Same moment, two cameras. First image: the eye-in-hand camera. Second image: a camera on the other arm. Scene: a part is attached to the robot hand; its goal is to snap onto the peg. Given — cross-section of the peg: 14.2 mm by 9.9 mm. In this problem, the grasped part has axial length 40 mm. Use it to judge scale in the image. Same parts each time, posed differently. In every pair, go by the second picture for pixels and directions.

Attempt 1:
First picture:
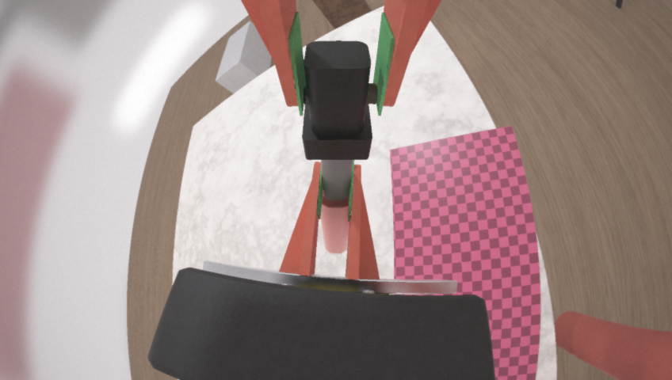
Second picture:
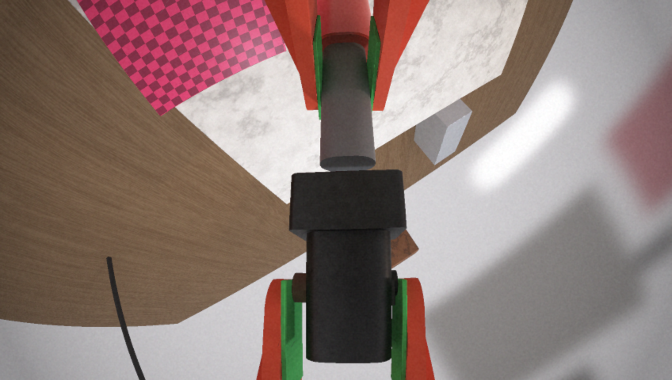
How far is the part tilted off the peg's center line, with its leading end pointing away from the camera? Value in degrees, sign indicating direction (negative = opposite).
0

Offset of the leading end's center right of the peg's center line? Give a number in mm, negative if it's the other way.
0.0
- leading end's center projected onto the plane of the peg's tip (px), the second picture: (347, 164)

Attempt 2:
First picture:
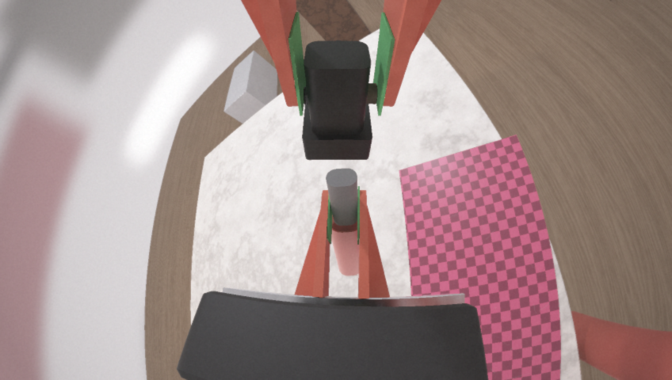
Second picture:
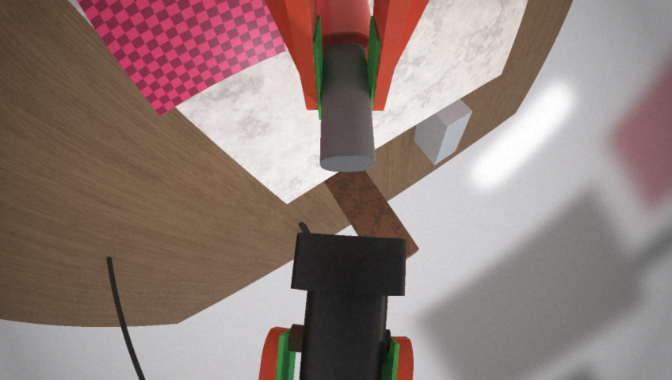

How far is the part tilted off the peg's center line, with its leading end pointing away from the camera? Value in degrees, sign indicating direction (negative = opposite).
5

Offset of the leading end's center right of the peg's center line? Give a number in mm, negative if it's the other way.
0.5
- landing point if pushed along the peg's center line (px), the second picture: (349, 171)

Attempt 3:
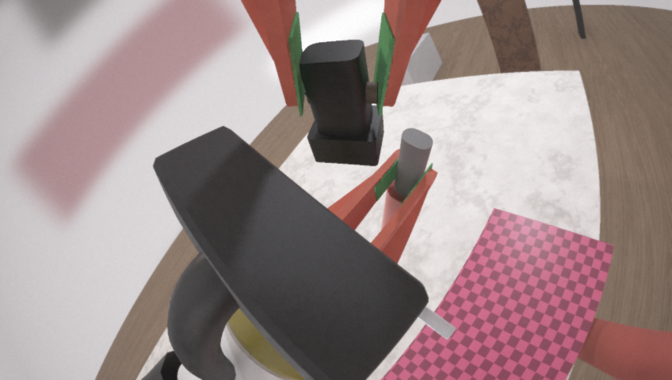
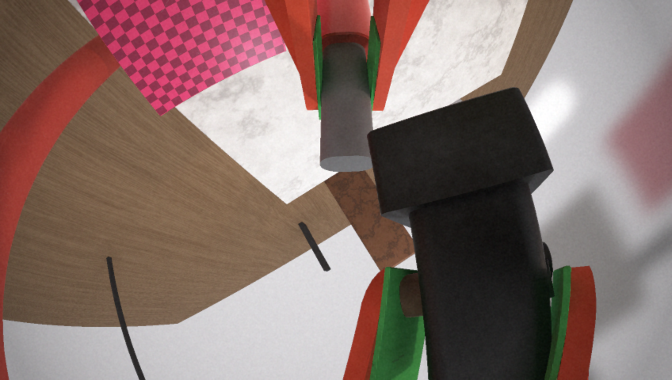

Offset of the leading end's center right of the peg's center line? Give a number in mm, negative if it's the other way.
21.4
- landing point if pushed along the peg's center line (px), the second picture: (443, 110)

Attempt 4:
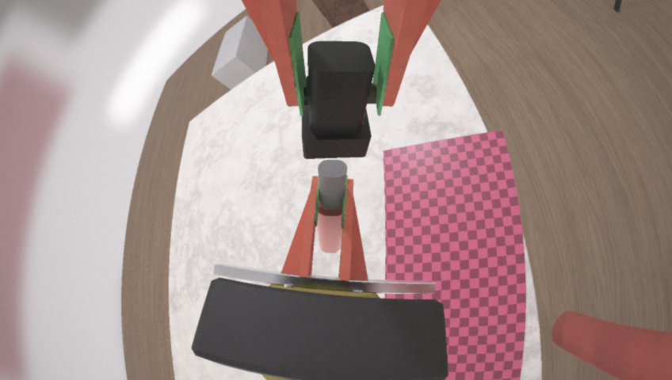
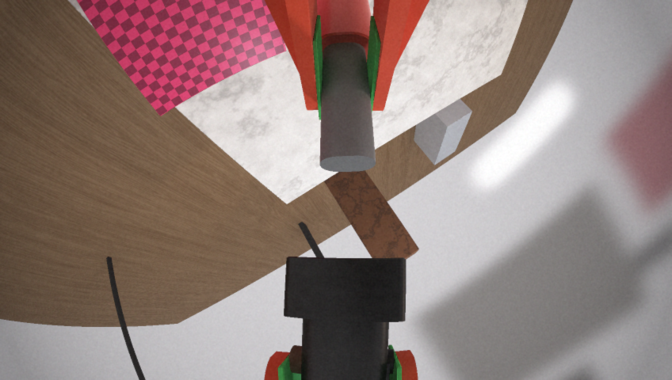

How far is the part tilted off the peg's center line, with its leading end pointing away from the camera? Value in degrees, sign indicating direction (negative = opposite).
1

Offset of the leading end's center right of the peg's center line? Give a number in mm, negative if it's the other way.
0.0
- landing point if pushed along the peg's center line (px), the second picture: (347, 164)

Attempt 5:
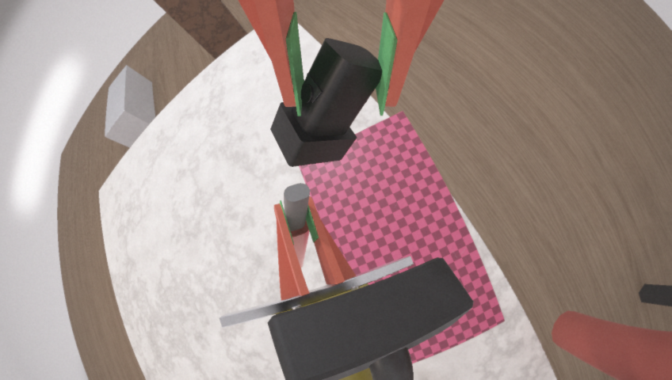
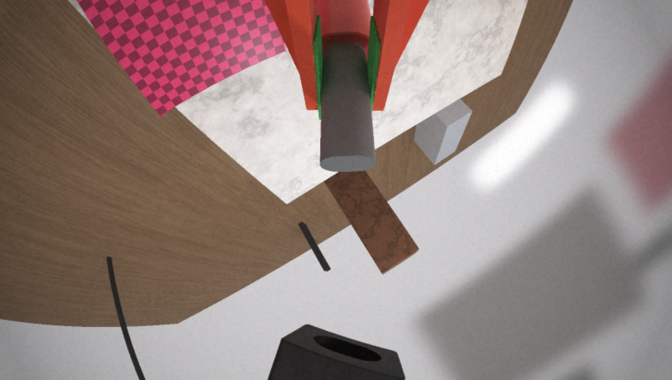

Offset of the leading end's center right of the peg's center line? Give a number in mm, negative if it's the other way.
-0.4
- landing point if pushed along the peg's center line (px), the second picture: (345, 156)

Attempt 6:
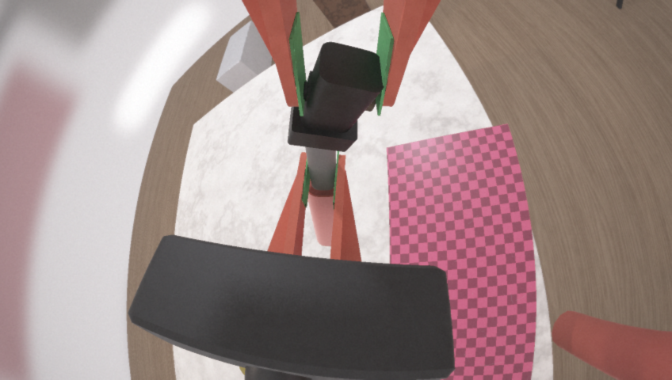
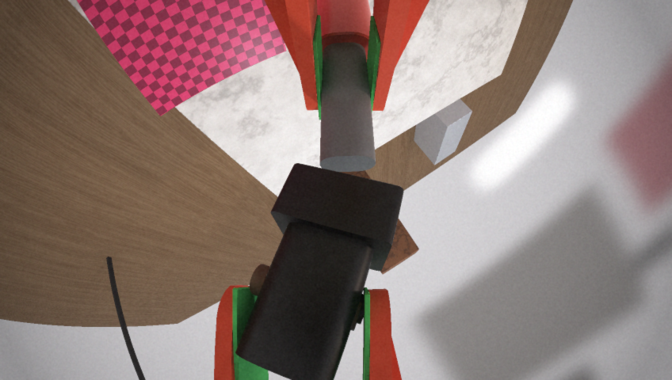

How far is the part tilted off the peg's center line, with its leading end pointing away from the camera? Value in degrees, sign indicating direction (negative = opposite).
14

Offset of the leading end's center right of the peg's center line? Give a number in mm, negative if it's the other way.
-0.1
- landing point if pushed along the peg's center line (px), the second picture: (347, 161)
